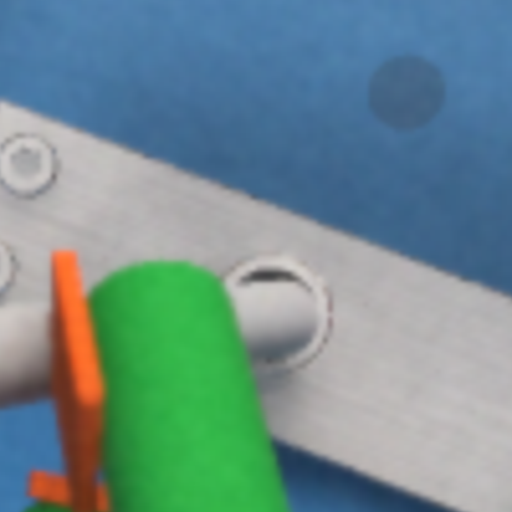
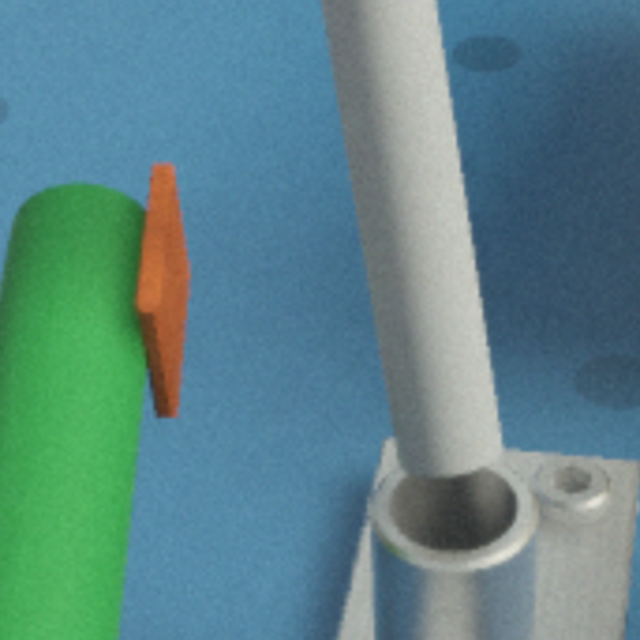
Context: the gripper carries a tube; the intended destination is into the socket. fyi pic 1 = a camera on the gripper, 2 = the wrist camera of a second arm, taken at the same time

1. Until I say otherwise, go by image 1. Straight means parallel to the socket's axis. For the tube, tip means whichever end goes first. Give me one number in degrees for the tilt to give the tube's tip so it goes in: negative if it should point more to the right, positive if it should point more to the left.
+22°
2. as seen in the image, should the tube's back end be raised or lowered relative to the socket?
it should be raised.
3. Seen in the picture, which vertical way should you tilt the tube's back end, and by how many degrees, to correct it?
Up, 3°
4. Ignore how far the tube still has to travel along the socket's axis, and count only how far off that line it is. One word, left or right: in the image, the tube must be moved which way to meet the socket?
left
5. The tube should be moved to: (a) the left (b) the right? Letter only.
a
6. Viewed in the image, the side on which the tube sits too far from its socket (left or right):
Right
